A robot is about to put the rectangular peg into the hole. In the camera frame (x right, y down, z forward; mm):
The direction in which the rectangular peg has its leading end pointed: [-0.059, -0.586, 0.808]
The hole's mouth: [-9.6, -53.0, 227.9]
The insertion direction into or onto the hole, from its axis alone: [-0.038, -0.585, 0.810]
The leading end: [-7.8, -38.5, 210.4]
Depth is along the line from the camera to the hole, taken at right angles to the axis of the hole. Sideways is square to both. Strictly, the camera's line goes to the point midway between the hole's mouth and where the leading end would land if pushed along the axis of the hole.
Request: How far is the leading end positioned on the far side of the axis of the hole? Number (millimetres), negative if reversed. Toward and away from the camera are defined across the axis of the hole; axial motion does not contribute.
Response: 1.5
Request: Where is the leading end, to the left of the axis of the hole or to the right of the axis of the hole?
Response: right
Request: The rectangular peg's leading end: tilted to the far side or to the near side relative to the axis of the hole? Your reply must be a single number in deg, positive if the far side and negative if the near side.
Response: 0
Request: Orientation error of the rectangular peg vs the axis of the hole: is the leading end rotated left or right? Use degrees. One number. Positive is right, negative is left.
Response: -1
